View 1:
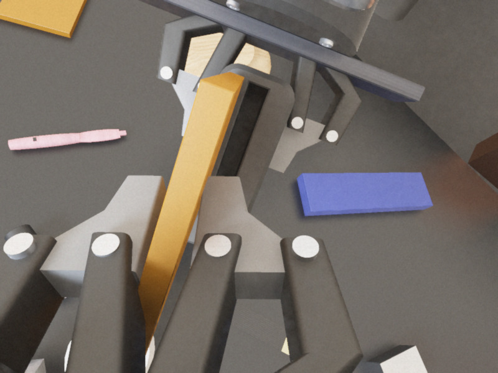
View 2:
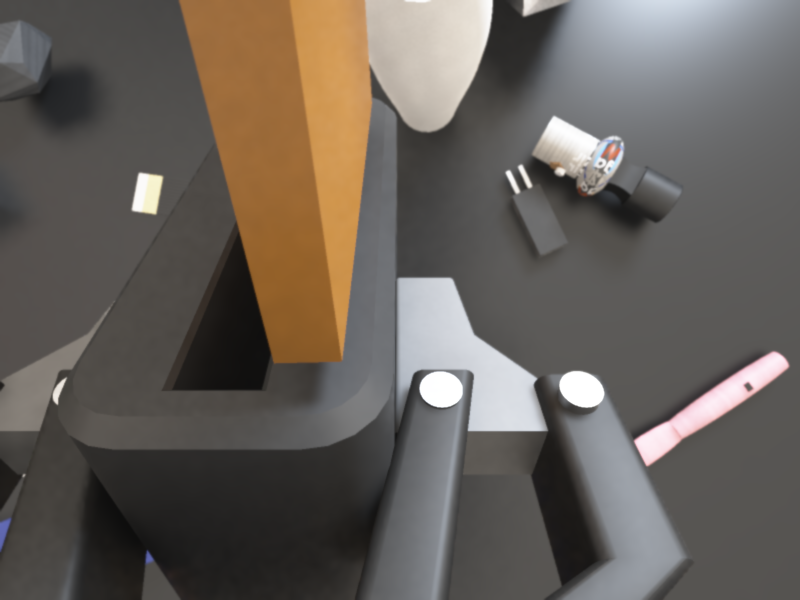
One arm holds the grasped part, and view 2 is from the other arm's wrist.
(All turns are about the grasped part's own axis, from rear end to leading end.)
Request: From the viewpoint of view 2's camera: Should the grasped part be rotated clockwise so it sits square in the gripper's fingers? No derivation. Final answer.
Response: no
